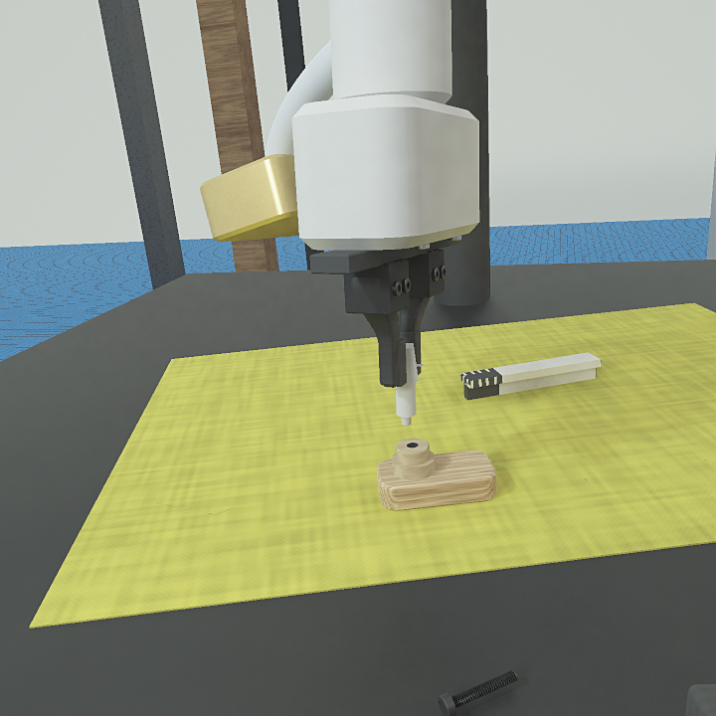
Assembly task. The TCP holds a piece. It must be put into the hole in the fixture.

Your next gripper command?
Tilt the piece's tail end 2 degrees to the left and 2 degrees away from the viewer, pivoting on its tip. Shift the piece 0.002 m to the right and 0.001 m away from the viewer. Then push it straight in.
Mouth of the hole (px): (412, 445)
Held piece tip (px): (406, 423)
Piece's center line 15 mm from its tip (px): (405, 389)
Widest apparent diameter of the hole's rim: 11 px
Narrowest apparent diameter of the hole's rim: 5 px
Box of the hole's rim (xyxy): [406, 442, 418, 447]
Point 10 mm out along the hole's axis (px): (411, 422)
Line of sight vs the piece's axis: 63 degrees
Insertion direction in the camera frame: [0.09, 0.94, 0.33]
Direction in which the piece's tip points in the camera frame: [0.05, 0.93, 0.37]
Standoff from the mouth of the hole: 0.010 m
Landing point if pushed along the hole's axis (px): (408, 446)
